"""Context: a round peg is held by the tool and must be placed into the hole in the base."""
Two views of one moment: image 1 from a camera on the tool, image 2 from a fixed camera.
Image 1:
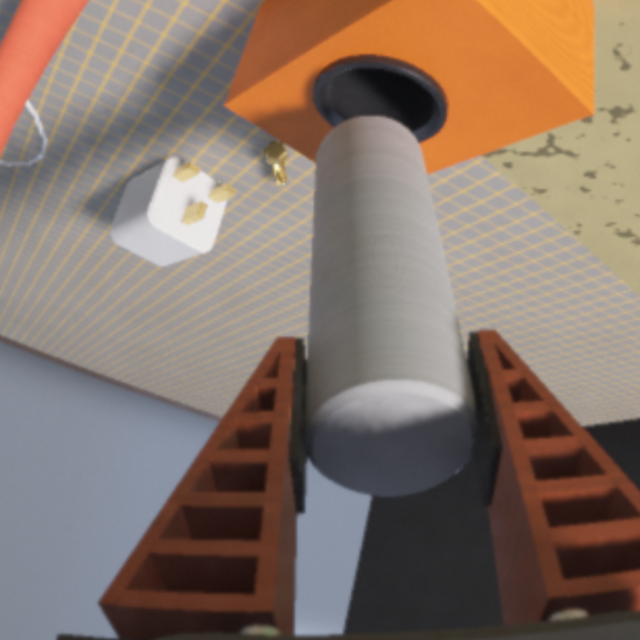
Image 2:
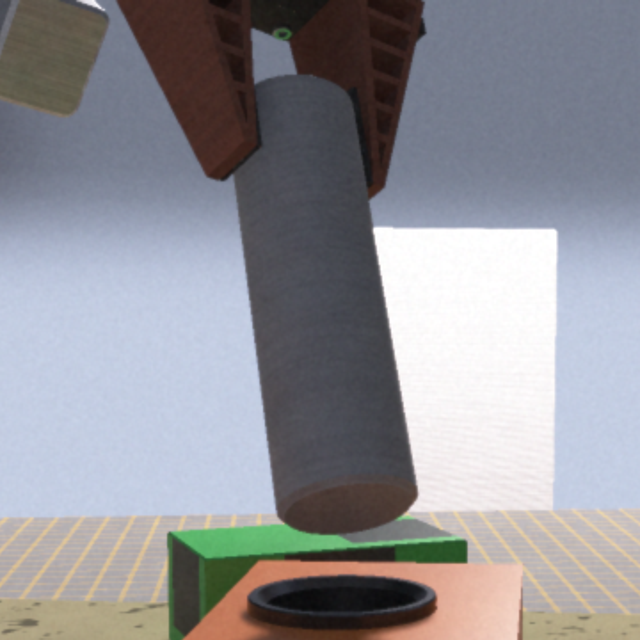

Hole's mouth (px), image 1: (379, 107)
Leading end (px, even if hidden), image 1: (369, 162)
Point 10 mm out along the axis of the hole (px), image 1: (372, 136)
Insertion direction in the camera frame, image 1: [0.20, -0.88, 0.42]
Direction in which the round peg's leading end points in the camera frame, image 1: [0.00, -0.56, 0.83]
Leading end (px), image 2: (348, 509)
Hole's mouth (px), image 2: (342, 593)
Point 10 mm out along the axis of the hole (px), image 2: (342, 545)
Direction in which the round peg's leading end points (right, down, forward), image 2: [0.17, 0.90, -0.41]
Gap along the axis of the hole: 17.7 mm
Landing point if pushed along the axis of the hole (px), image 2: (349, 594)
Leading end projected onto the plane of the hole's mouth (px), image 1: (380, 111)
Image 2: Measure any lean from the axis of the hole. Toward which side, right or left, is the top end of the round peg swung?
left
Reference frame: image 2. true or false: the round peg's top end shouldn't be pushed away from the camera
true
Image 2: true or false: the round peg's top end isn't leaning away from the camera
false
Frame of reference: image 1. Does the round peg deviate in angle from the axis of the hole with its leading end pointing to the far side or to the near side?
Far side
